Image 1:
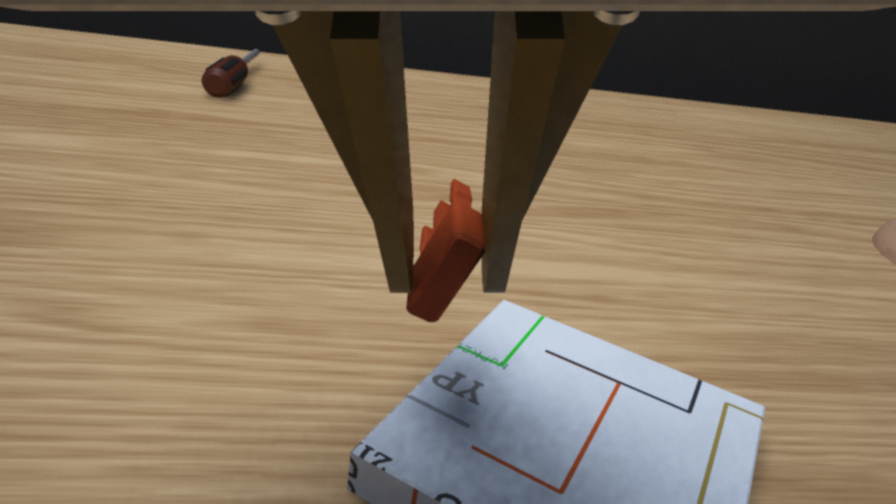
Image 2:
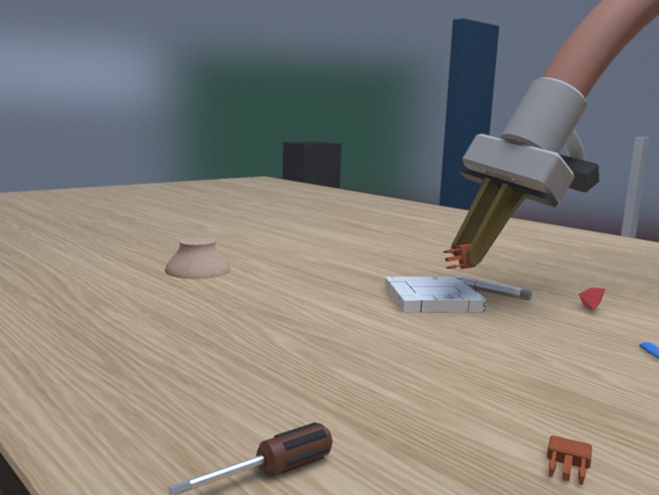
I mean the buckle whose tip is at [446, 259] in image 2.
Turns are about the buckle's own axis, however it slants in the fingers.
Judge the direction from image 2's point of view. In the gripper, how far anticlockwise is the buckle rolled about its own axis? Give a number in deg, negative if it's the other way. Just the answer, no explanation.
30
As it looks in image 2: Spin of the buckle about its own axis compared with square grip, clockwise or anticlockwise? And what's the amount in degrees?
30° anticlockwise
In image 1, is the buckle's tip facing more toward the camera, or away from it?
away
